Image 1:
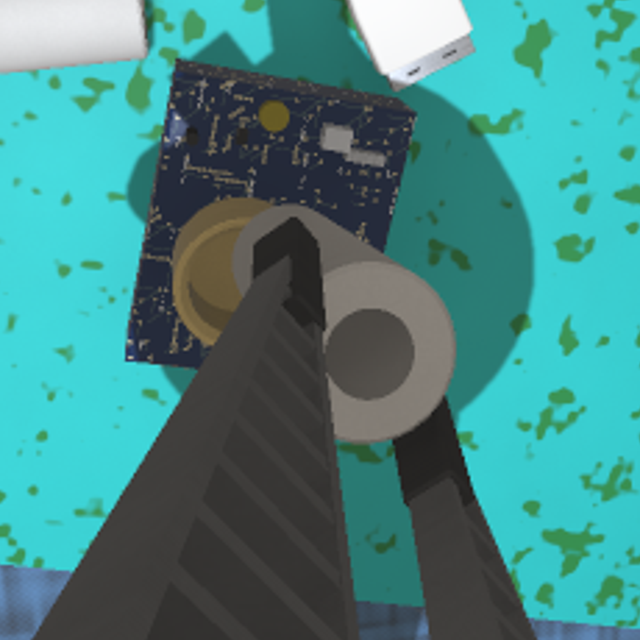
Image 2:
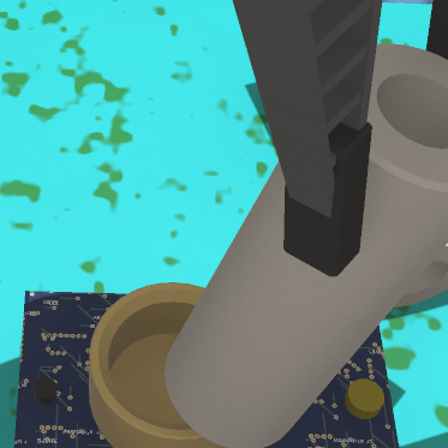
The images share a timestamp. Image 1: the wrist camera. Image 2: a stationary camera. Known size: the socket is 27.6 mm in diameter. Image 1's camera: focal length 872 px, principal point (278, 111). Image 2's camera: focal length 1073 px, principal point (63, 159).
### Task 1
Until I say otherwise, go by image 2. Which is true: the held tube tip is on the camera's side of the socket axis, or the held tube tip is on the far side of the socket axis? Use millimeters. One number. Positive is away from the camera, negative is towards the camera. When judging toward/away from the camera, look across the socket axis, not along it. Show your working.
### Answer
Image 2: tip at (232, 383), socket at (177, 356)
Image 1: tip at (288, 261), socket at (245, 287)
Let g be the gap along the axis, d the offset away from image 2's camera, and s the offset to the right in image 2
s ≈ 11.5 mm
In image 2 it looks -3.4 mm out along the axis: 0.48 g + 0.88 d - 0.05 s = -3.4
In image 1 it looks -3.6 mm out along the axis: 0.42 g - 0.51 d - 0.75 s = -3.6
Solving: g = 4.9 mm, d = -5.9 mm
=> -5.9
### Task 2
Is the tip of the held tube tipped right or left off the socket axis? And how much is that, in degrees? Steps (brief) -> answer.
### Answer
Tip at (232, 383)
50 mm back along its center line: (336, 235)
If it were straight, that would be at (267, 236)
The difference has a component of 68.2 px right
At about 6.55 px/mm, that's 68.2 / 6.55 = 10.4 mm
Its tail end leans asin(10.4 / 50) = 12° that way, so its tip points left
=> 12 degrees left
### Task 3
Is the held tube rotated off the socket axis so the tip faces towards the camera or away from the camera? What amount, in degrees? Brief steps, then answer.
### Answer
Tip at (232, 383)
50 mm back along its center line: (336, 235)
If it were straight, that would be at (267, 236)
The difference has a component of 19.4 px away from the camera
At about 5.19 px/mm, that's 19.4 / 5.19 = 3.7 mm
Its tail end leans asin(3.7 / 50) = 4° that way, so its tip points towards the camera
=> 4 degrees towards
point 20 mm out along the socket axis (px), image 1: (253, 324)
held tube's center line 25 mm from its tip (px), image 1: (306, 281)
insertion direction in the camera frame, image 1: [-0.13, -0.22, 0.97]
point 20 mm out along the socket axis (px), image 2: (184, 304)
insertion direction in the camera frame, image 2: [0.01, 0.62, 0.78]
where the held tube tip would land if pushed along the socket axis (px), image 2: (229, 394)
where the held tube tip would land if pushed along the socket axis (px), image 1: (285, 253)
